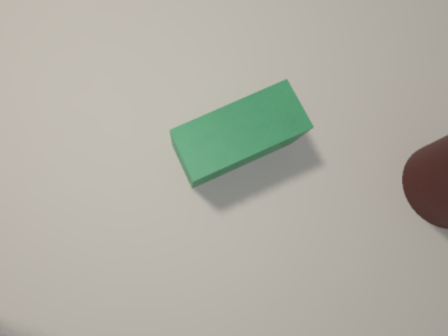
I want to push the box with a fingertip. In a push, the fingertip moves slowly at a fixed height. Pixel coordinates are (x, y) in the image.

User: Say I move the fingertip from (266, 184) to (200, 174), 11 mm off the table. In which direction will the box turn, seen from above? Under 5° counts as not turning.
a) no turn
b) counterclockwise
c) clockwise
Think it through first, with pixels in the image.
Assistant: In the image, it goes mostly left.
The center of mass is at (236, 137).
The push's line passes below the center of mass.
Pushing left, below the center of mass, turns it clockwise.
Answer: c
